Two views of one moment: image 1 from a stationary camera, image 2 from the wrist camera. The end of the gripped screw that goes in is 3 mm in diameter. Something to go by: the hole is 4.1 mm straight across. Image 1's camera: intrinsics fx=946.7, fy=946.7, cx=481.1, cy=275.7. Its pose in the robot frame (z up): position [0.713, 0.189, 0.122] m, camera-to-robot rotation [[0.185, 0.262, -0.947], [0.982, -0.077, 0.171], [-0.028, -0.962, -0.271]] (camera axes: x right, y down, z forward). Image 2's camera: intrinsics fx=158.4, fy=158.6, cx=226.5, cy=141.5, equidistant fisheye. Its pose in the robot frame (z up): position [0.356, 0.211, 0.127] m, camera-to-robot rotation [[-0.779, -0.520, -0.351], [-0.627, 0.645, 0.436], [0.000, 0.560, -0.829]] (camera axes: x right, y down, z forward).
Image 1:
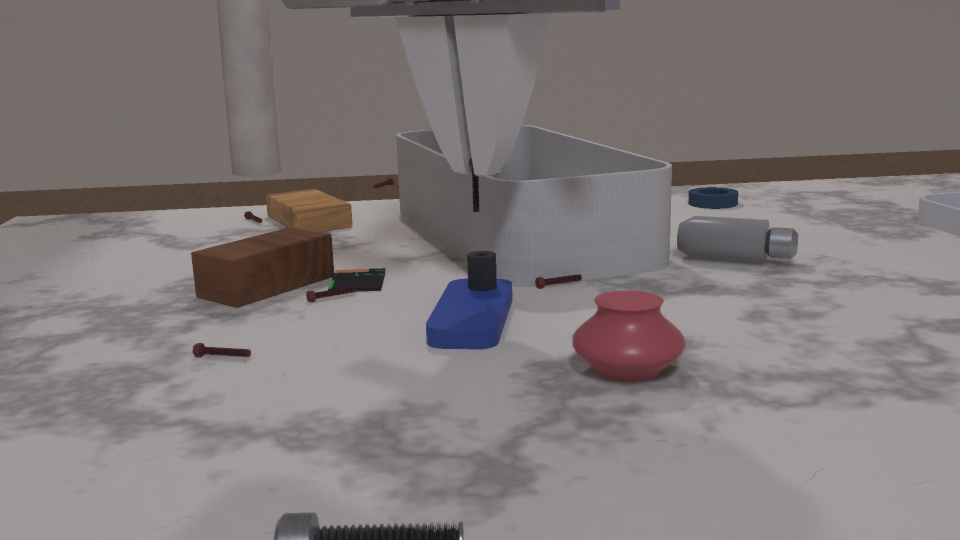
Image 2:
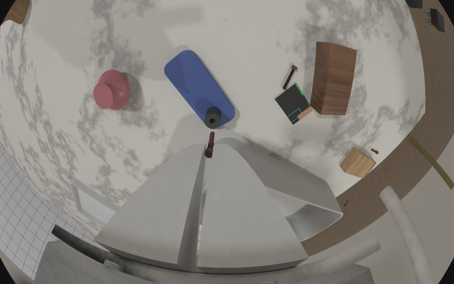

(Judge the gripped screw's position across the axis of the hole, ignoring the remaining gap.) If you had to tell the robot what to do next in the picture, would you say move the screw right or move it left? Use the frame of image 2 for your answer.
I'd say move it left.
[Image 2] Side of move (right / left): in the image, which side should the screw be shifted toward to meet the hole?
Left
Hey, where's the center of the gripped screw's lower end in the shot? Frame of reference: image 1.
[476, 211]
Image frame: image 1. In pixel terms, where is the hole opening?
[481, 254]
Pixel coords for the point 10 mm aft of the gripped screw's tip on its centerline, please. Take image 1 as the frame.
[475, 188]
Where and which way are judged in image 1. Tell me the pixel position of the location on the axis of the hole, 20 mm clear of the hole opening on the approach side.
[480, 207]
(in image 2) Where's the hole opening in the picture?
[212, 121]
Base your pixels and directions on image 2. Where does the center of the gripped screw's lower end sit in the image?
[212, 133]
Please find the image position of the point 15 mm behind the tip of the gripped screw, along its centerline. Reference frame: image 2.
[210, 147]
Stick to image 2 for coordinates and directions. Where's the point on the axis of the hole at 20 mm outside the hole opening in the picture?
[209, 135]
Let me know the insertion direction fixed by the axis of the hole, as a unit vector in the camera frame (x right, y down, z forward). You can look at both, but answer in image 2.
[0.00, -0.56, 0.83]
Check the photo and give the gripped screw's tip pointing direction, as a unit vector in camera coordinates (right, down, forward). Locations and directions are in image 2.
[0.00, -0.56, 0.83]
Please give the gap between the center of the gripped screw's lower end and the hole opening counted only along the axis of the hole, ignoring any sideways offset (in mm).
18.4
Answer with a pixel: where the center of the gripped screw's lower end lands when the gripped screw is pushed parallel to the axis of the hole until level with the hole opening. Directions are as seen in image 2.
[214, 120]
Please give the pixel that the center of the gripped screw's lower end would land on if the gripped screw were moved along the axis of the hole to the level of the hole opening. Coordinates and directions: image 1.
[477, 254]
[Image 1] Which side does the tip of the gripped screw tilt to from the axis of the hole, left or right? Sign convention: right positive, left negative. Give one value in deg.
0
